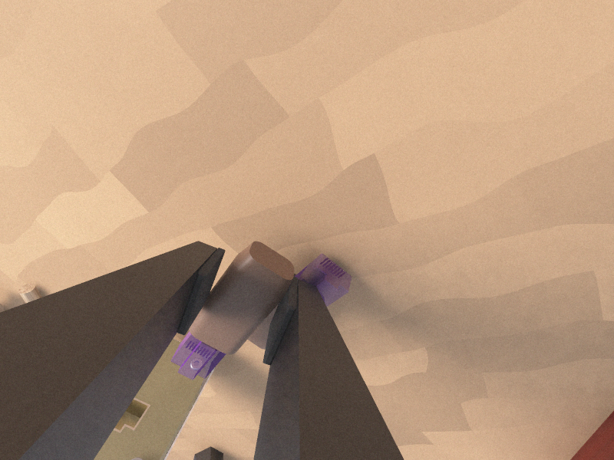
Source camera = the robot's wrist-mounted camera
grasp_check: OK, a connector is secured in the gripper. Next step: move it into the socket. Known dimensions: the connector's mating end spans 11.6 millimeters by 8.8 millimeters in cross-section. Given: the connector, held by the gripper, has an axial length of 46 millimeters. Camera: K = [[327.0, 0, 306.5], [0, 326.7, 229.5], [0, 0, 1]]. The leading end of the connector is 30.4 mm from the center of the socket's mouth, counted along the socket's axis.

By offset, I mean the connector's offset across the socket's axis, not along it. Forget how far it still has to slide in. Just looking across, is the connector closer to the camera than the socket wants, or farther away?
farther away
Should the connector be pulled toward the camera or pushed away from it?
pulled
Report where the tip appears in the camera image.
(191,362)
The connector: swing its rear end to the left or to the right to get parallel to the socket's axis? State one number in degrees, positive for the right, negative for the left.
-18
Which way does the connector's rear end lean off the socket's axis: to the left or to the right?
Right
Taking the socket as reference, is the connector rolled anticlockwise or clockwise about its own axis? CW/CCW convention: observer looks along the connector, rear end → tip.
Anticlockwise
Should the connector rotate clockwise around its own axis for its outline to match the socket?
Yes
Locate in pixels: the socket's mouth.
(124,408)
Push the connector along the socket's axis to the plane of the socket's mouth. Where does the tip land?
(180,399)
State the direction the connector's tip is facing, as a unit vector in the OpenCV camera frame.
[-0.59, 0.72, 0.36]
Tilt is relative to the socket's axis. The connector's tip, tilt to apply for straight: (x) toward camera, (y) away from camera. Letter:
y
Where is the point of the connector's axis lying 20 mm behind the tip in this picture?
(223,321)
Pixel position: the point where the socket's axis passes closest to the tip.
(125,370)
